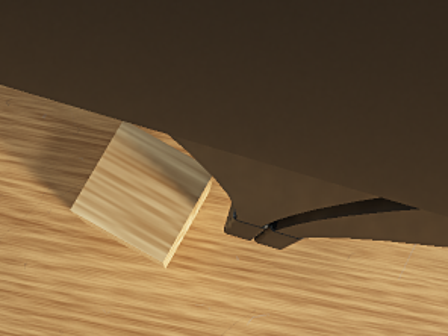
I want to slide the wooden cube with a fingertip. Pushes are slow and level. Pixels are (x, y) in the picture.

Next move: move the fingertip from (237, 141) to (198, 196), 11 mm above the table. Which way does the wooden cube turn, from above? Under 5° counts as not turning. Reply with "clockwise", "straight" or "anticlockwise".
clockwise
